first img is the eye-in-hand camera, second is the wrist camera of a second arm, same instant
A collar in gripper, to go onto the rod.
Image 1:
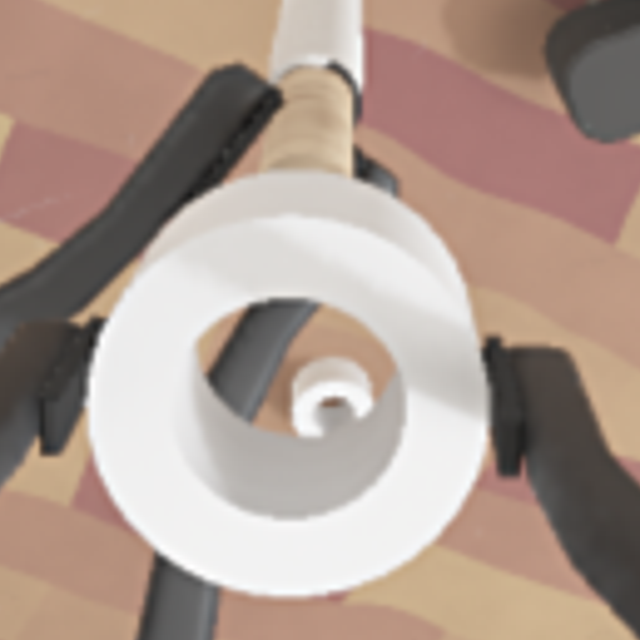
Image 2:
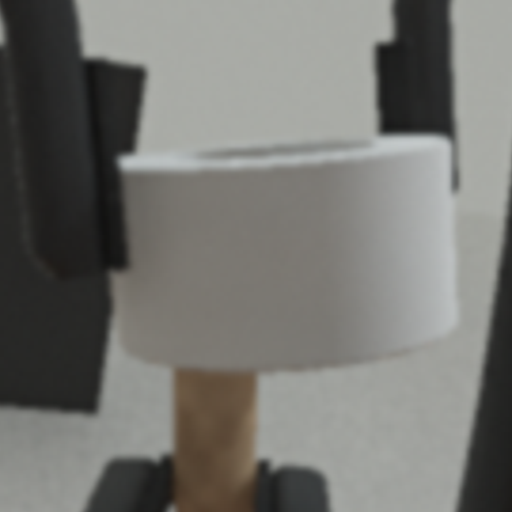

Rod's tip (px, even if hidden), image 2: (216,325)
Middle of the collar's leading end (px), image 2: (285,326)
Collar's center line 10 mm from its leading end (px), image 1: (291,386)
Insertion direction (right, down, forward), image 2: [-0.02, 0.96, 0.27]
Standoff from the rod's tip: 3.0 mm
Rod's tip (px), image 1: (303,199)
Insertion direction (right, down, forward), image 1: [-0.02, -0.30, 0.95]
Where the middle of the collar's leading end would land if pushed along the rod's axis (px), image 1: (299,321)
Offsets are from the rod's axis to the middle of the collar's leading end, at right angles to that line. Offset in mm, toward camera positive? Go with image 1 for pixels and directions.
-10.6 mm
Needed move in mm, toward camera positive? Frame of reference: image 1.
10.6 mm
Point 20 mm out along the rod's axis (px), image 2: (217,104)
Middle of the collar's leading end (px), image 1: (298,338)
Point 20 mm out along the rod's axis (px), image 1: (293,313)
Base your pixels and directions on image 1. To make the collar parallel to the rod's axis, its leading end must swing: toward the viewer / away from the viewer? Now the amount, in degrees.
7.6° toward
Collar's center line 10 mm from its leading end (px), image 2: (278,205)
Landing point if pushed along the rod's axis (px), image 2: (284,361)
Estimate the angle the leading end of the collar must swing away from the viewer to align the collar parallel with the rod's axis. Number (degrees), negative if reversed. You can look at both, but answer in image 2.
+5.9
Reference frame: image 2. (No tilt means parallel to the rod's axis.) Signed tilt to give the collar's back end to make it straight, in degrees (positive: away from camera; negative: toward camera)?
-5.9°
